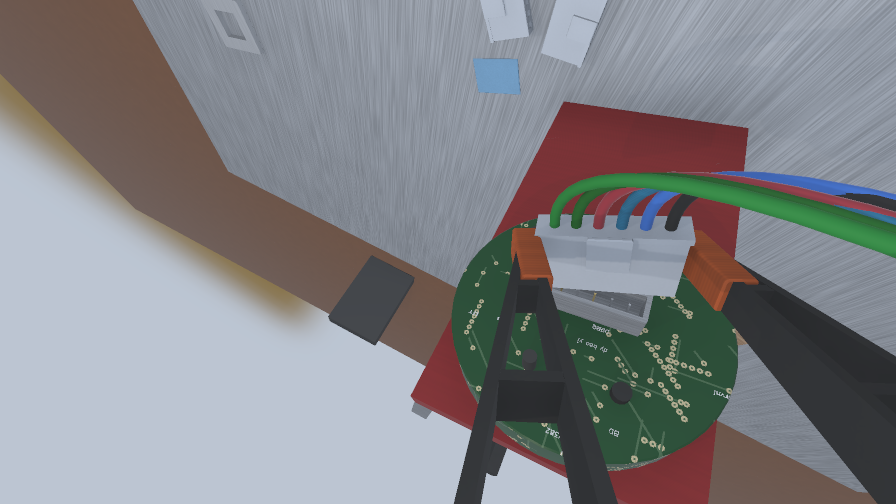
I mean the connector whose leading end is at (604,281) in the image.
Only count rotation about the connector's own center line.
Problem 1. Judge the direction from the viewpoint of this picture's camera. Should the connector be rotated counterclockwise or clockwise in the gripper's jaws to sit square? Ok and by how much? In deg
Counterclockwise, 13°
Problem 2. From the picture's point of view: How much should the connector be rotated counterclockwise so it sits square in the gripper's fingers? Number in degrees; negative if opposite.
13
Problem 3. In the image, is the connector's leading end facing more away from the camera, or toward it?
Away
